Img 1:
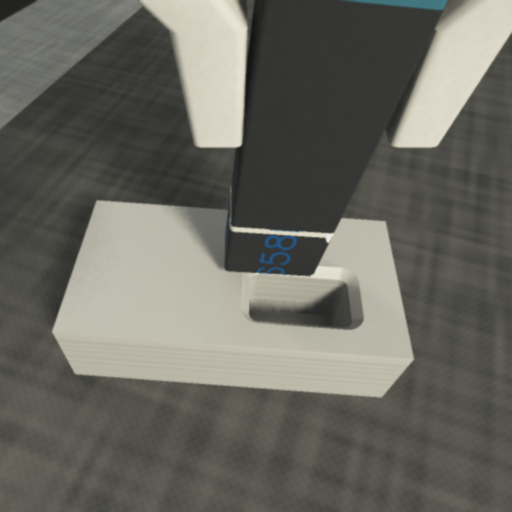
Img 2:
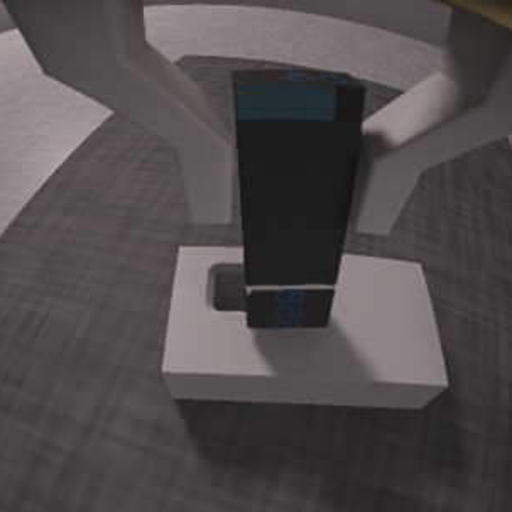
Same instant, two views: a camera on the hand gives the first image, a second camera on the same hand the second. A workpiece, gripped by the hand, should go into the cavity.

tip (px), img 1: (268, 253)
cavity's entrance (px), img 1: (301, 294)
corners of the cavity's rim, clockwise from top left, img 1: (251, 267), (349, 274), (355, 323), (249, 315)
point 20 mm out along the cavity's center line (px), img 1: (322, 225)
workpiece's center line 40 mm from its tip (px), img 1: (317, 86)
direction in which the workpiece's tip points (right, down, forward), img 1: [-0.07, 0.39, 0.92]
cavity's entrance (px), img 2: (255, 287)
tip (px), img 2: (285, 311)
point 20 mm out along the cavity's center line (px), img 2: (258, 237)
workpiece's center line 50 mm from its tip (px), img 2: (295, 126)
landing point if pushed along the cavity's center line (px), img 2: (284, 316)
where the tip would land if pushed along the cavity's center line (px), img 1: (267, 261)
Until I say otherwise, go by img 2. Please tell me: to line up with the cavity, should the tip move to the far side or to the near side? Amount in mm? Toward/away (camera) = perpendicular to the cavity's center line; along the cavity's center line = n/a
far side, 8.5 mm
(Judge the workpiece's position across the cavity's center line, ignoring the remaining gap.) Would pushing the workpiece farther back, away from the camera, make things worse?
No
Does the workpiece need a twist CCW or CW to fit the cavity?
It needs a 3.0° twist CW.
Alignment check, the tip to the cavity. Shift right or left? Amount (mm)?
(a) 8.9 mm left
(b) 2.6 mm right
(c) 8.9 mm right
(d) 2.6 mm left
a
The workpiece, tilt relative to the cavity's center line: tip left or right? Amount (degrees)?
right, 3.7°
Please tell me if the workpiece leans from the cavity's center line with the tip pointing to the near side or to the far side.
near side
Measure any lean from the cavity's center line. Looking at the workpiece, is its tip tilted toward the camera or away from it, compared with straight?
toward
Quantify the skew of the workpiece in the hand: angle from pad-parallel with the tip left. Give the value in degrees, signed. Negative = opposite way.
-4.9
